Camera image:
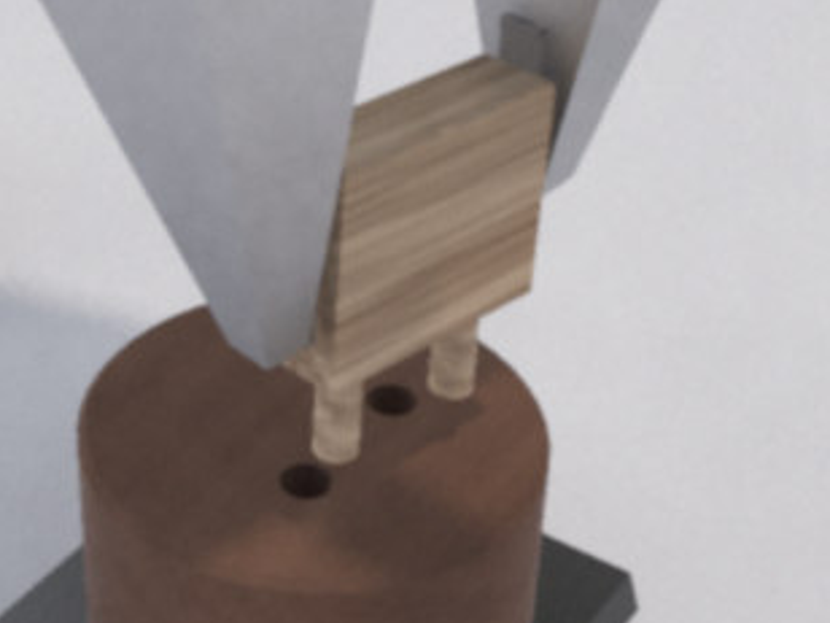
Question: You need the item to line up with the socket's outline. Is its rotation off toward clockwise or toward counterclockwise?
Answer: It's off toward clockwise.
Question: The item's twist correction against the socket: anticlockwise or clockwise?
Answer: The twist correction is anticlockwise.
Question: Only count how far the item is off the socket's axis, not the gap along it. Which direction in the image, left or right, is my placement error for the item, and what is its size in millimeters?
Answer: Right, 5 mm
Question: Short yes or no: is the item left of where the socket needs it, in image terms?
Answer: No
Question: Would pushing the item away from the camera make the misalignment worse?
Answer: No
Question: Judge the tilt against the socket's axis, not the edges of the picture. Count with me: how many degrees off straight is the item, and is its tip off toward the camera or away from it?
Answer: 2.5 degrees, toward the camera.
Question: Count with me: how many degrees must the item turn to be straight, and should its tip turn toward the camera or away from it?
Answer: 2.5 degrees, away from the camera.
